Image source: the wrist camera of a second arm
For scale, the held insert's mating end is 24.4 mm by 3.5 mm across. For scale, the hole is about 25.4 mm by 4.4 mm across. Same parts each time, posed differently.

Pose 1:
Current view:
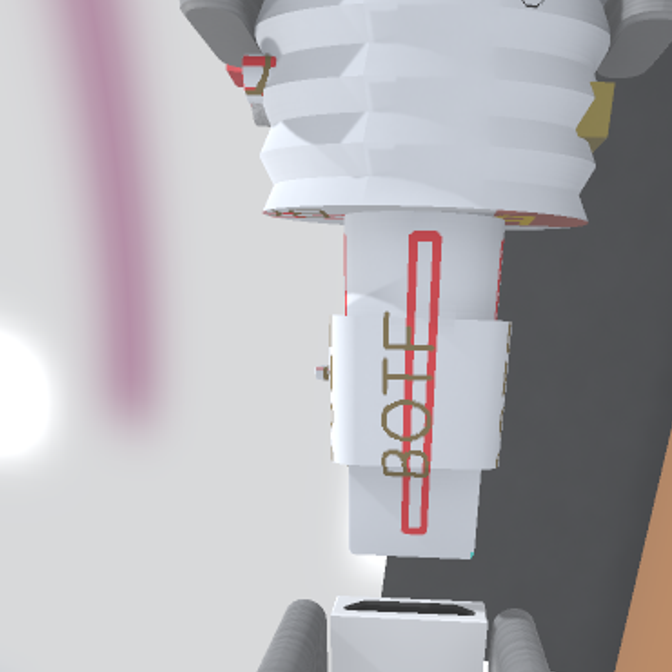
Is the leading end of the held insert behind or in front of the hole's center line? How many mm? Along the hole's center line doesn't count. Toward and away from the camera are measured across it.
0.0 mm
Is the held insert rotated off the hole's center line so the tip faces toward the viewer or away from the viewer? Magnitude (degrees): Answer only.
0°
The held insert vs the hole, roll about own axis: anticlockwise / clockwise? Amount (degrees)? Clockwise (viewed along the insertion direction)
0°
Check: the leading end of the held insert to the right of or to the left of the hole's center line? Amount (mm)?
Left, 0.1 mm
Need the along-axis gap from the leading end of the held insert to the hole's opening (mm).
11.4 mm

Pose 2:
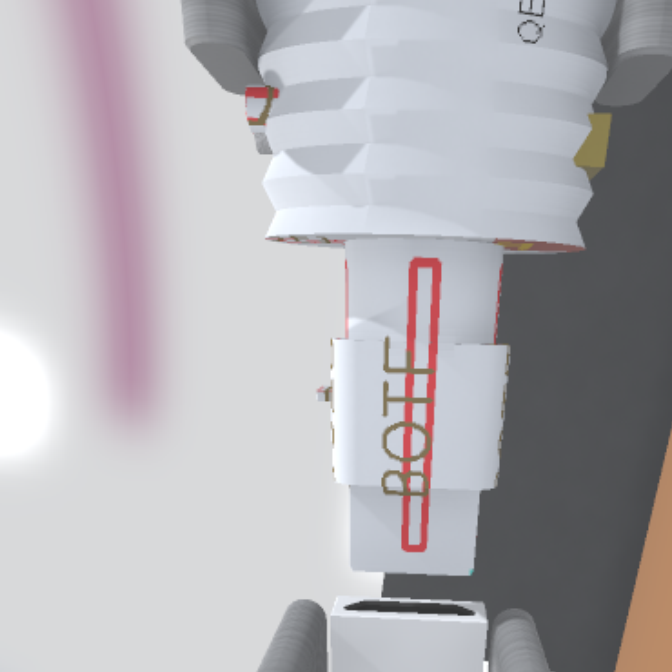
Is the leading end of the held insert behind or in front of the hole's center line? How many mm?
0.0 mm
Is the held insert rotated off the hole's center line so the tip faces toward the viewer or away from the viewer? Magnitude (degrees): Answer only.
0°
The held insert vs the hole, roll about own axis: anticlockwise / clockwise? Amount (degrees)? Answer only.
0°
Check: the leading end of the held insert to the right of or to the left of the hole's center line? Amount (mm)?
0.0 mm
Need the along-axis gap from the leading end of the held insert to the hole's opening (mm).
7.9 mm

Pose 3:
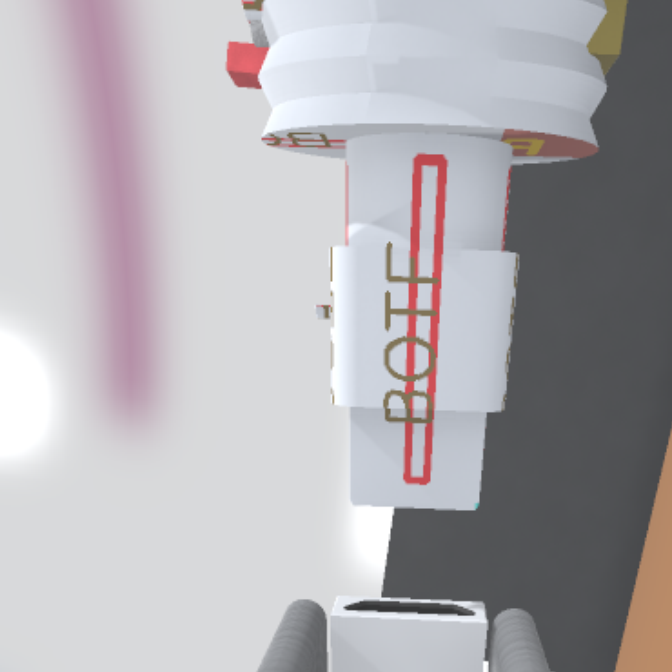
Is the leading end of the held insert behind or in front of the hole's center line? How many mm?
Behind, 0.4 mm
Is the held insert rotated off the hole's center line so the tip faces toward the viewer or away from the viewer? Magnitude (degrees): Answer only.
0°
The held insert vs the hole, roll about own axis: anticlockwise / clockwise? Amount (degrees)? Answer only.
0°
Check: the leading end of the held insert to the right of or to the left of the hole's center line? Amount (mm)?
0.0 mm
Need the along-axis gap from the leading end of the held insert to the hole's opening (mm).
20.8 mm

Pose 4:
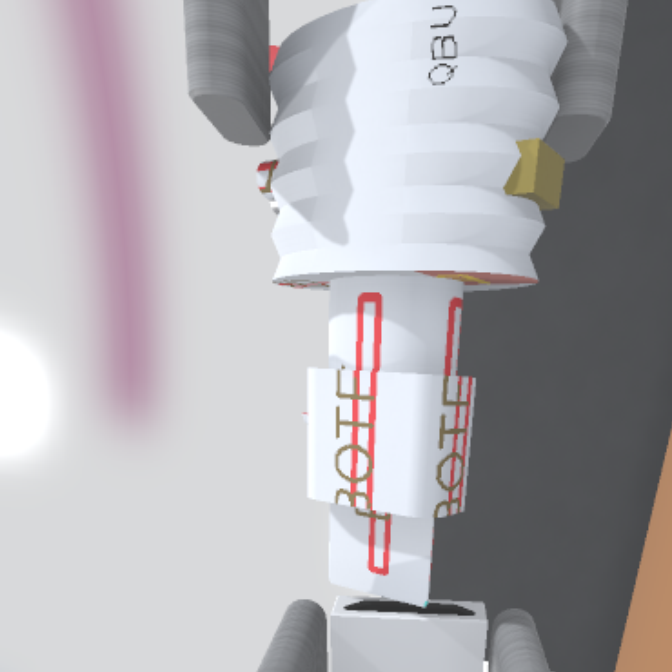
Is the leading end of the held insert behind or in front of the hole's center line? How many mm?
Behind, 0.6 mm
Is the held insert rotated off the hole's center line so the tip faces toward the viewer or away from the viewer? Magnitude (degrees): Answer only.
Toward, 4°
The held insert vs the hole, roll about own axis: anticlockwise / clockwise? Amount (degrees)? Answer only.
Clockwise, 31°
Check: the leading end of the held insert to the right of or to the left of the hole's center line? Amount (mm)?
Left, 6.1 mm
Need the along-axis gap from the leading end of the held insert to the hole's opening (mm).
2.7 mm

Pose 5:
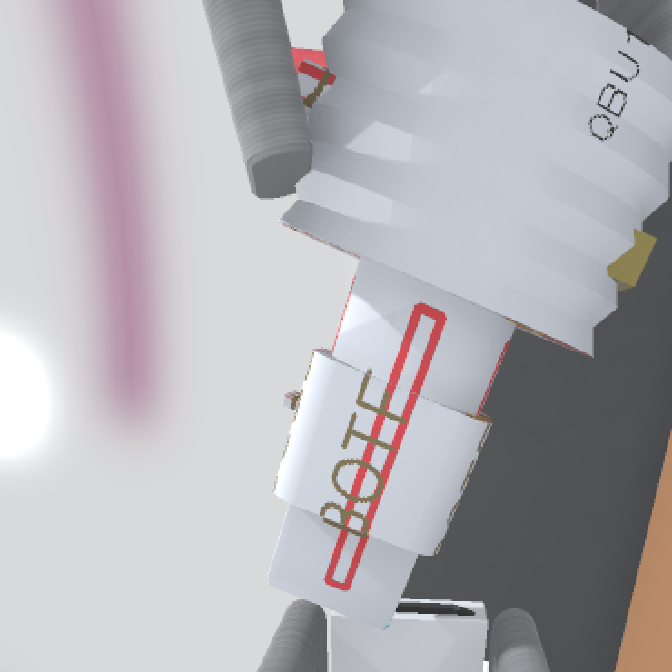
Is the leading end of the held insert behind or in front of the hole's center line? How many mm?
In front, 8.6 mm
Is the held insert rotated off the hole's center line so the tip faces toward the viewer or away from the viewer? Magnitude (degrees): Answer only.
Away, 2°
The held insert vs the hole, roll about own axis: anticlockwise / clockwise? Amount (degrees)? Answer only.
Clockwise, 4°
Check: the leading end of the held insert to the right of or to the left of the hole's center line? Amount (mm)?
Left, 16.1 mm
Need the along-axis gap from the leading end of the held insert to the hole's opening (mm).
3.9 mm

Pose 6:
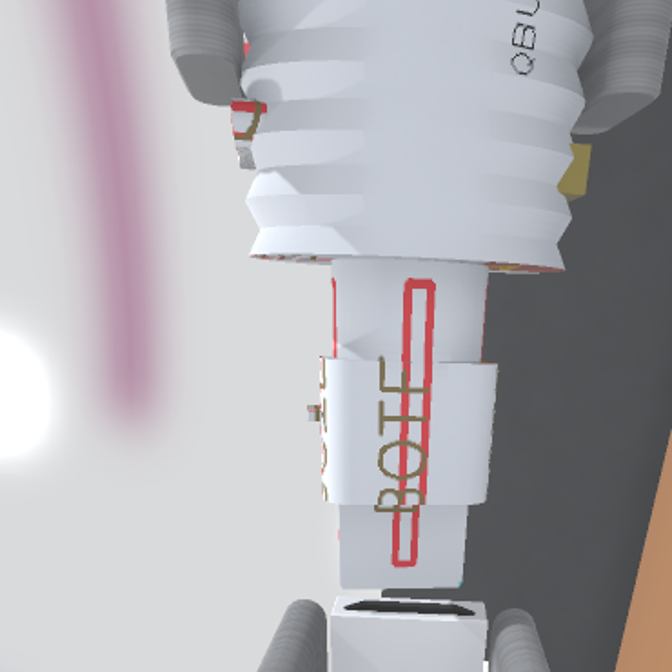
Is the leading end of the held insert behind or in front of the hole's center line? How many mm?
In front, 0.9 mm
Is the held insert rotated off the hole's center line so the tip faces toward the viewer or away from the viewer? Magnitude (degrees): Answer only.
0°
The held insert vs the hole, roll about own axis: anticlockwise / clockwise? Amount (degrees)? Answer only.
Anticlockwise, 10°
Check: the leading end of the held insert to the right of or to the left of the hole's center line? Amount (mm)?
Left, 2.1 mm
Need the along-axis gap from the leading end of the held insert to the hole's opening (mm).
5.0 mm

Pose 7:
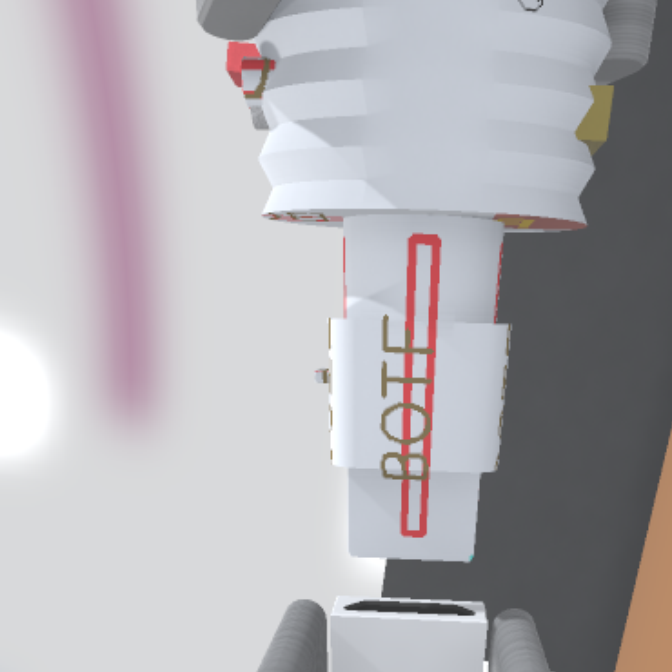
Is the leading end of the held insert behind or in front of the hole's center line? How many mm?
In front, 0.3 mm
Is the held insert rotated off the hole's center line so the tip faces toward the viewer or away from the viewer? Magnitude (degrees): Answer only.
0°
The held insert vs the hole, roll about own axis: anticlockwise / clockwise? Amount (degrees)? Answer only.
0°
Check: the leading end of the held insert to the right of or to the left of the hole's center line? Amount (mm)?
Left, 0.2 mm
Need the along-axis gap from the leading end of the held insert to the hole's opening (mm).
10.9 mm

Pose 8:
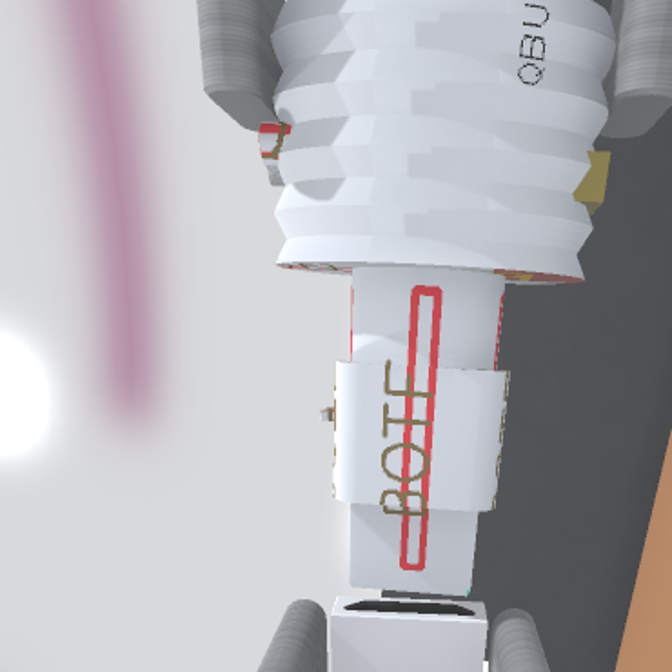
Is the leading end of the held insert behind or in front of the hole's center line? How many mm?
0.0 mm
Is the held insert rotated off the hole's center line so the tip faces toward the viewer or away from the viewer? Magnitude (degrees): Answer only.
Toward, 2°
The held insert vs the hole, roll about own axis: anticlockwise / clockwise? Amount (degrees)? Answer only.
Clockwise, 3°
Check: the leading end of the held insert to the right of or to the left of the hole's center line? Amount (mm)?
Left, 0.2 mm
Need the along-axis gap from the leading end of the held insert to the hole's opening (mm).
4.0 mm
